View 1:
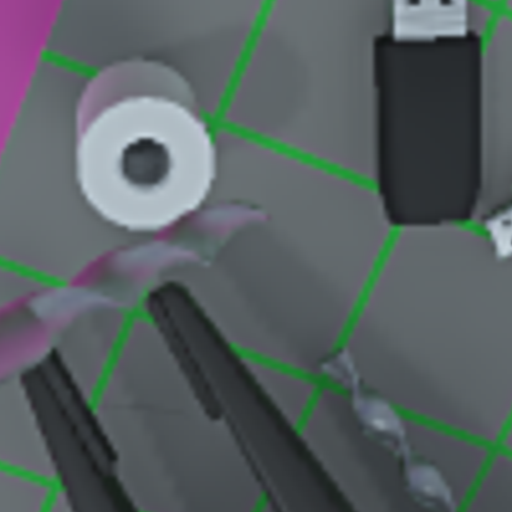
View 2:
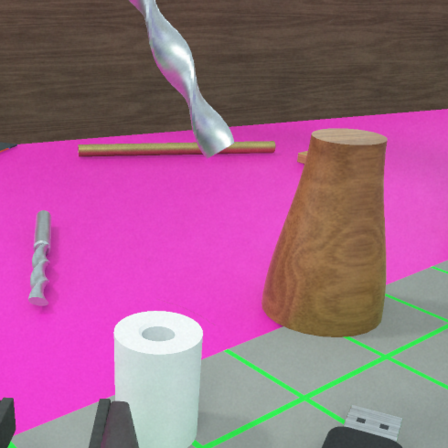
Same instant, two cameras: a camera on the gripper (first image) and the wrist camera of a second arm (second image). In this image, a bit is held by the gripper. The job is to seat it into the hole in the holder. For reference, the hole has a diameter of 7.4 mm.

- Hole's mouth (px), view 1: [145, 164]
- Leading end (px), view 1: [244, 213]
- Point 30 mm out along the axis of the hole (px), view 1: [156, 227]
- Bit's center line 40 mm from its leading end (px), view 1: [52, 317]
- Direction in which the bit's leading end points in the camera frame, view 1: [0.57, -0.31, 0.76]
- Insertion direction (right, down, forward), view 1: [0.01, -0.36, 0.93]
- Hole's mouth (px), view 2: [158, 331]
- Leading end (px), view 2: [220, 151]
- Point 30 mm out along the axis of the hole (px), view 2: [161, 198]
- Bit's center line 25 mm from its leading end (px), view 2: [157, 25]
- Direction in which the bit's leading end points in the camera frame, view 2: [0.48, 0.86, 0.19]
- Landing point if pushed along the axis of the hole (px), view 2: [208, 333]
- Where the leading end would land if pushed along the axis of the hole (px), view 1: [214, 131]
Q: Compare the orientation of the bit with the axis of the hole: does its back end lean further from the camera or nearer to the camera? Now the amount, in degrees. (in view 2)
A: Further, 17 deg
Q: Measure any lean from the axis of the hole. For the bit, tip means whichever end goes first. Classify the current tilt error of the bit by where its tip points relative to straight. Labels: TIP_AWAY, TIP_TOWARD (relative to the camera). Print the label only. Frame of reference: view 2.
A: TIP_TOWARD
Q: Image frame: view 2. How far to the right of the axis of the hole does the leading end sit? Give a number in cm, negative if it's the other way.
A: 1.11
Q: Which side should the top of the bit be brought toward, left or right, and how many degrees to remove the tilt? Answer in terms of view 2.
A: Right, 30°
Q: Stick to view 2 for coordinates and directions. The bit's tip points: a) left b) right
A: b
